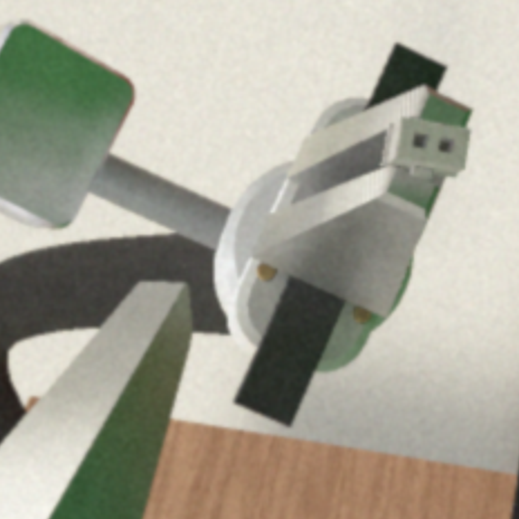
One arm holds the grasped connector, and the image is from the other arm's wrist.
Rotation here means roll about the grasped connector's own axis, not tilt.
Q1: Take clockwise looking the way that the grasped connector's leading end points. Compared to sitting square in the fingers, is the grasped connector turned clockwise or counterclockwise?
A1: Clockwise
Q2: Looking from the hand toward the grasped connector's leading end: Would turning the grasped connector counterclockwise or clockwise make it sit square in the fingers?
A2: Counterclockwise
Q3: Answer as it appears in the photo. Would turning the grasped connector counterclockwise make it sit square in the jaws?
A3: No
